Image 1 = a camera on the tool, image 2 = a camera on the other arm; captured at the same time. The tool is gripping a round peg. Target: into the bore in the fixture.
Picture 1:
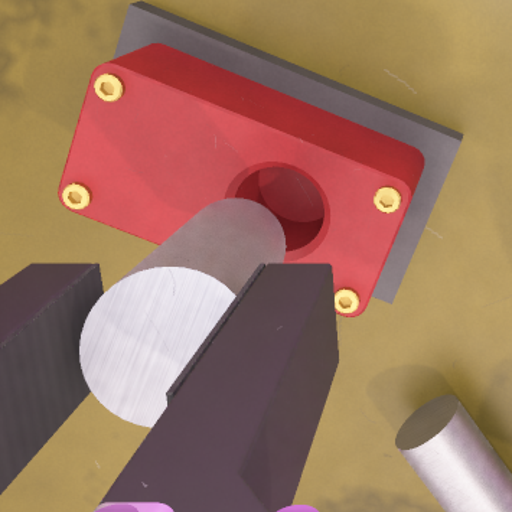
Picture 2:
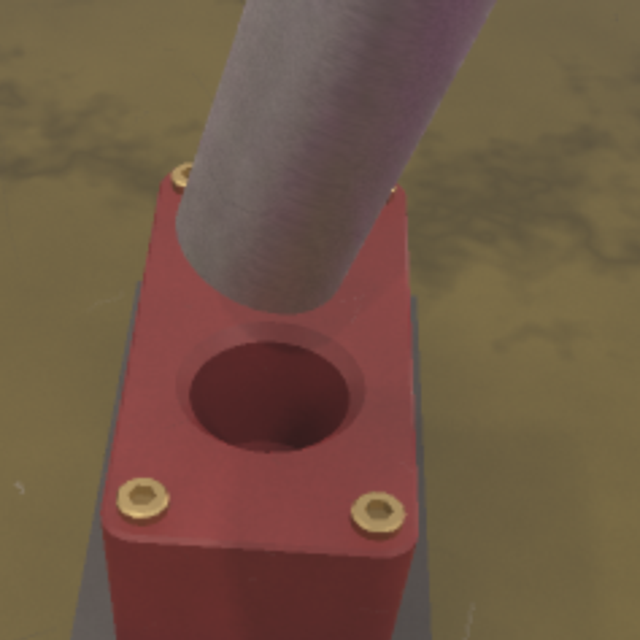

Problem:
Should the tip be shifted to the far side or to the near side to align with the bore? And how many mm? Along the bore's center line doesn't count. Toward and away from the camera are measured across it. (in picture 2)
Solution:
Near side, 3.5 mm

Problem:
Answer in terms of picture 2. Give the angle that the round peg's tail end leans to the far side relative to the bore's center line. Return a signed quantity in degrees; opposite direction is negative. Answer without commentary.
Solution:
-7.2

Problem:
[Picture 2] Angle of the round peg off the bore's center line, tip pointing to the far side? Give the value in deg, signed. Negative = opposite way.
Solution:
7.2

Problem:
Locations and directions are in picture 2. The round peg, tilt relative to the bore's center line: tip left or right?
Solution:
Left

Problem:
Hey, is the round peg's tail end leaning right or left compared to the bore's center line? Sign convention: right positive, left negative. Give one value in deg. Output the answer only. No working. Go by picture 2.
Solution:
17.1
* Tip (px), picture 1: (234, 247)
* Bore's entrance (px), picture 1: (276, 212)
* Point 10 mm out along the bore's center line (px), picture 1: (264, 227)
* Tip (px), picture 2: (261, 243)
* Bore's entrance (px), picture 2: (270, 384)
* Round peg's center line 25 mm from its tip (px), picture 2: (339, 63)
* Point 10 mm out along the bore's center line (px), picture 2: (274, 325)
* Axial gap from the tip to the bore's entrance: 19.7 mm
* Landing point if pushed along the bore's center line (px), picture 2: (255, 366)
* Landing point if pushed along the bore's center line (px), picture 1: (261, 215)

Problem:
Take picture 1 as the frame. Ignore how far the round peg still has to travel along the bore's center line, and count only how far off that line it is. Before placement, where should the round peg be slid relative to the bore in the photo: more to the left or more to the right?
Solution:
It should be slid more to the right.

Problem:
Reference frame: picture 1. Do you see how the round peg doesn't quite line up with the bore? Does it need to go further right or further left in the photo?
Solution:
It needs to go further right.
